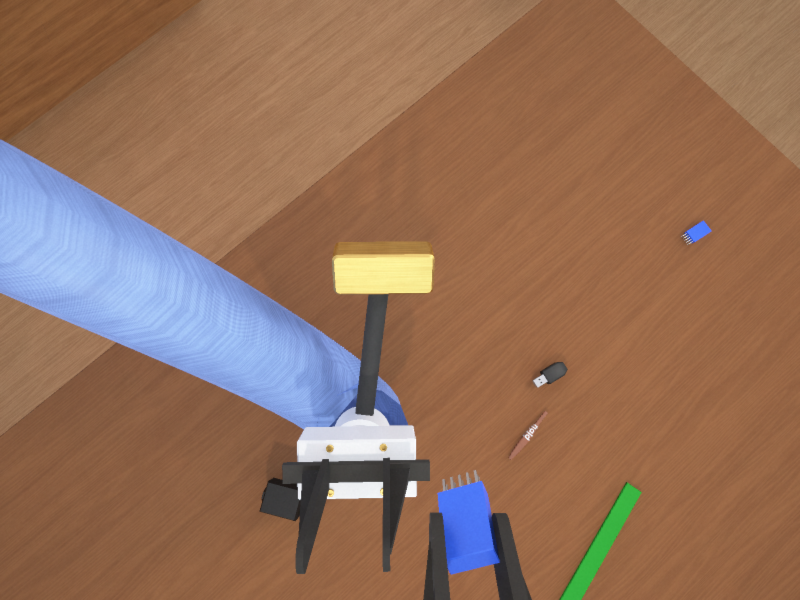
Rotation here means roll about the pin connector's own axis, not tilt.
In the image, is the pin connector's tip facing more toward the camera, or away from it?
away
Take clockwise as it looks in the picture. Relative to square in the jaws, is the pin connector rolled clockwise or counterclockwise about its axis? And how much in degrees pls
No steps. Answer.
21° counterclockwise
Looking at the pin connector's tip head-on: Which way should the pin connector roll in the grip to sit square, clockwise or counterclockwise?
counterclockwise
